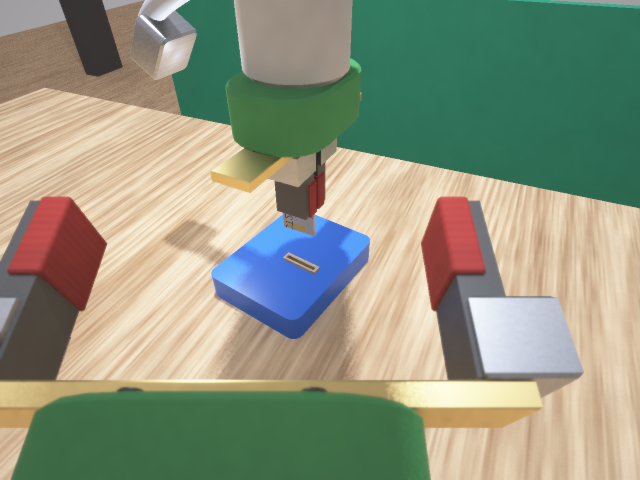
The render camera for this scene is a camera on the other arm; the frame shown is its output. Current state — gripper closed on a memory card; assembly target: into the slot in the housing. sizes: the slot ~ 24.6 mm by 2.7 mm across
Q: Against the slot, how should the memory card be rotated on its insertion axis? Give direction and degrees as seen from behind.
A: Clockwise 7°
